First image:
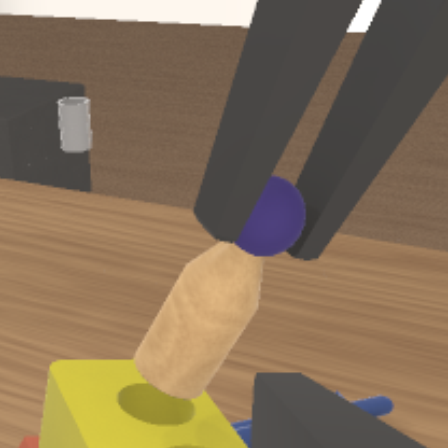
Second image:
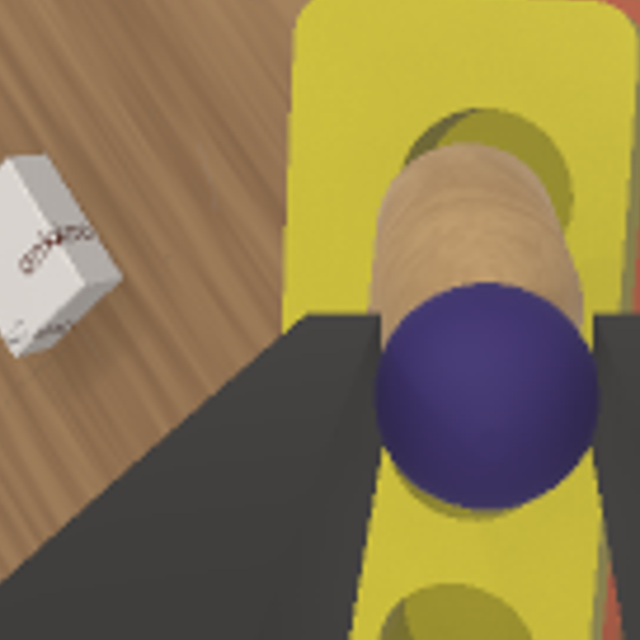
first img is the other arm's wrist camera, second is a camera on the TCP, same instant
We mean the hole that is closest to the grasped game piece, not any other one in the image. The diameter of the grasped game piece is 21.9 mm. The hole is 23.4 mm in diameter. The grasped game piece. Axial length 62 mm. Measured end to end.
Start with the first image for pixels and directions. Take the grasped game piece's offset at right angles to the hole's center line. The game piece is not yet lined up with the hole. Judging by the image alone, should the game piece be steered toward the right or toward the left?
Toward the left

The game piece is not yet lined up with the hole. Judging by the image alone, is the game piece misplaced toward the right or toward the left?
Toward the right

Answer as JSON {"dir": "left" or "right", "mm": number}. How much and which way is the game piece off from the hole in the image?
{"dir": "right", "mm": 1}

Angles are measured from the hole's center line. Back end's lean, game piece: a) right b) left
a

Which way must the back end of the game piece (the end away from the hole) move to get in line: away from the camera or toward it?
Away from the camera

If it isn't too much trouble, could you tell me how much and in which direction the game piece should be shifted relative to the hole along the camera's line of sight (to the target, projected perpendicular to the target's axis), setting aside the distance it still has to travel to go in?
3 mm away from the camera

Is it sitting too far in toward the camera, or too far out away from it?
Too far in toward the camera

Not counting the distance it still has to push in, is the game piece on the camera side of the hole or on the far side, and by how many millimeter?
On the camera side, 3 mm.
